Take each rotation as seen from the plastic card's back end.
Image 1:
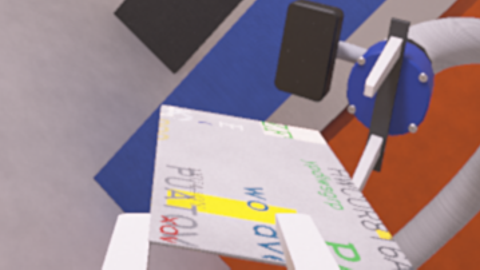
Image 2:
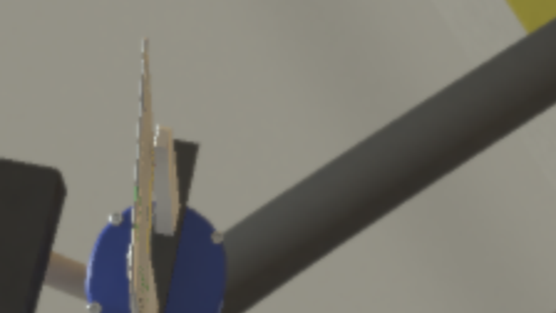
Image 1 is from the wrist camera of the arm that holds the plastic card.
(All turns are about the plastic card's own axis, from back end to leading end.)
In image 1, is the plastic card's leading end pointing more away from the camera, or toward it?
Away
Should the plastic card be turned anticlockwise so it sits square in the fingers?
Yes
